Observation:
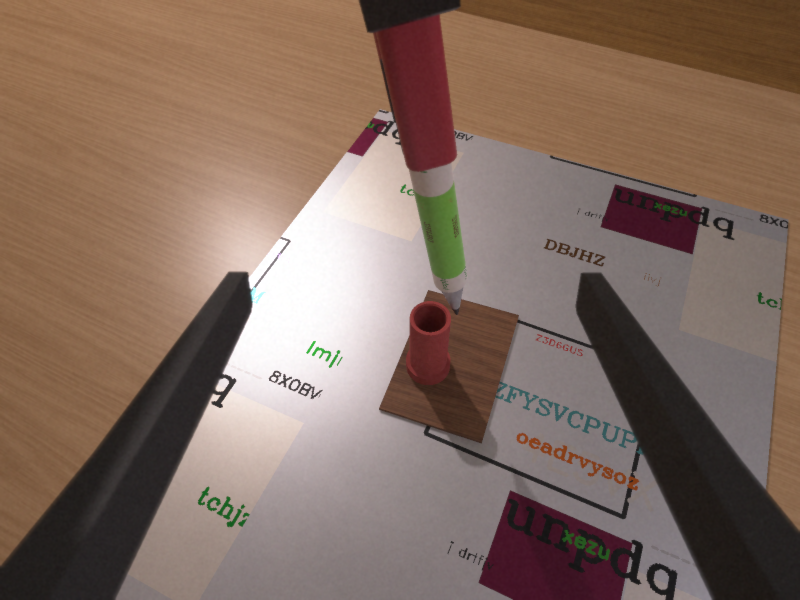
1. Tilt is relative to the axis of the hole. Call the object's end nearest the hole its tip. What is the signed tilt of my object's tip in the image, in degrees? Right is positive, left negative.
9.1°
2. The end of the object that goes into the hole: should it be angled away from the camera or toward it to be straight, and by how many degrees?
Toward the camera, 2.8°
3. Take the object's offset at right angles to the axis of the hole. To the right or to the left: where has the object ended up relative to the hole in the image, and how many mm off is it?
To the right, 12.3 mm
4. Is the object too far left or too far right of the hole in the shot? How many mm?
Right, 12.3 mm
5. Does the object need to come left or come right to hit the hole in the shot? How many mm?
Left, 12.3 mm
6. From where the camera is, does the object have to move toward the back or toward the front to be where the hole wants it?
back
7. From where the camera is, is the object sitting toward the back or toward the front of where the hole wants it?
front
